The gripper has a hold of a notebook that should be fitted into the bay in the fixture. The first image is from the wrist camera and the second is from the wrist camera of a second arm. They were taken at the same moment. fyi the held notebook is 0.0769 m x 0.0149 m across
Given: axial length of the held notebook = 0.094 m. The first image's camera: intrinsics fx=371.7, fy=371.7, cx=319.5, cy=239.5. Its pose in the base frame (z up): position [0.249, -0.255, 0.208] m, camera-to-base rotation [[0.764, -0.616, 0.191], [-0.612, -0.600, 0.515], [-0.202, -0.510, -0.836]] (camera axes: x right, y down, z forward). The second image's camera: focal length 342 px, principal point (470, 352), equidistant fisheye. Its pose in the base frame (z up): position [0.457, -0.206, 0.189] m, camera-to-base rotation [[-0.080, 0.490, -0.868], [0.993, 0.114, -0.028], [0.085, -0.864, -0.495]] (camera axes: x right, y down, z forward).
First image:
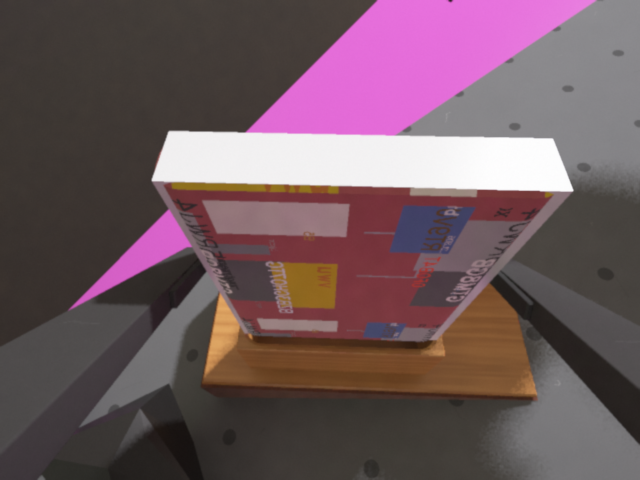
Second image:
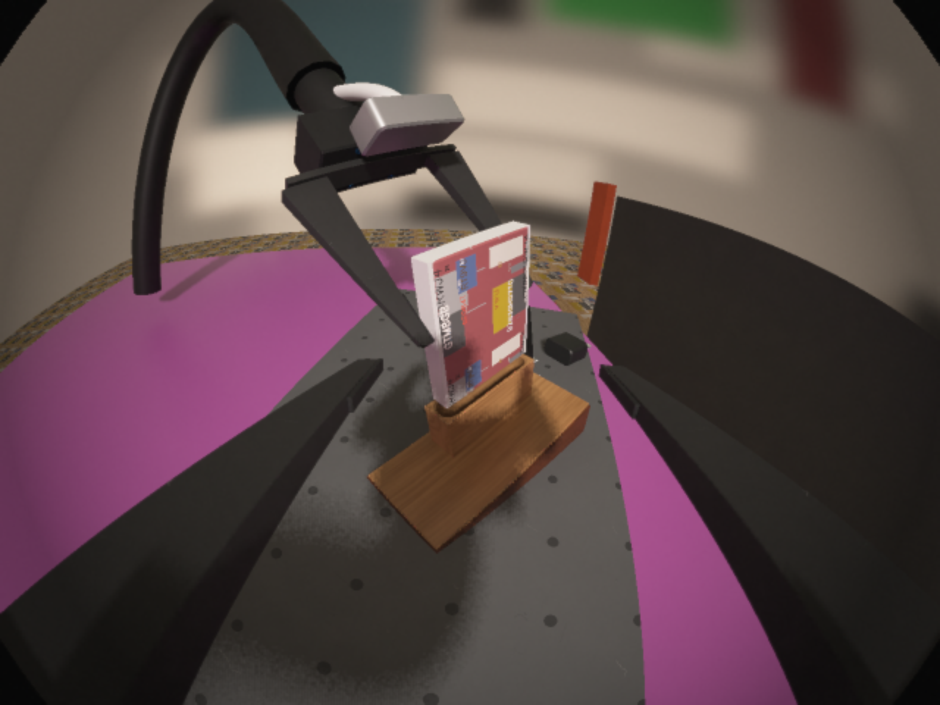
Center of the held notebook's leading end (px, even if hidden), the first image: (338, 321)
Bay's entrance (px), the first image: (340, 325)
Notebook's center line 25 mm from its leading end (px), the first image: (341, 297)
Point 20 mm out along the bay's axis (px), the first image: (342, 308)
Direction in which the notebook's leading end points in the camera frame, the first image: [0.01, 0.51, 0.86]
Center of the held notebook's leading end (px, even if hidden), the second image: (483, 373)
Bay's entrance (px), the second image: (483, 381)
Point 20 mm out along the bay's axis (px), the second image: (482, 358)
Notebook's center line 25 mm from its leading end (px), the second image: (482, 343)
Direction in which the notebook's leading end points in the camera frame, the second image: [0.05, 0.79, 0.61]
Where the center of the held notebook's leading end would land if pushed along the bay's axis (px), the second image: (483, 380)
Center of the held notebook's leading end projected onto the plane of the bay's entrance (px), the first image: (338, 326)

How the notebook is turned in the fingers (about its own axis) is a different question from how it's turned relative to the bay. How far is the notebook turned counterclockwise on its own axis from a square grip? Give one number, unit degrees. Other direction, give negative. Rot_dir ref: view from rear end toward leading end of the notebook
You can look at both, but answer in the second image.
0.0

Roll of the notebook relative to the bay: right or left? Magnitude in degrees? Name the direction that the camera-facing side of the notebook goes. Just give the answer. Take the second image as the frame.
0.0°

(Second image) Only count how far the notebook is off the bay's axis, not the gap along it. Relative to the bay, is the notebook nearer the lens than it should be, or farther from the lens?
Farther

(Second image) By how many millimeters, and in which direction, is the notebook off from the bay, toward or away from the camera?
1 mm away from the camera
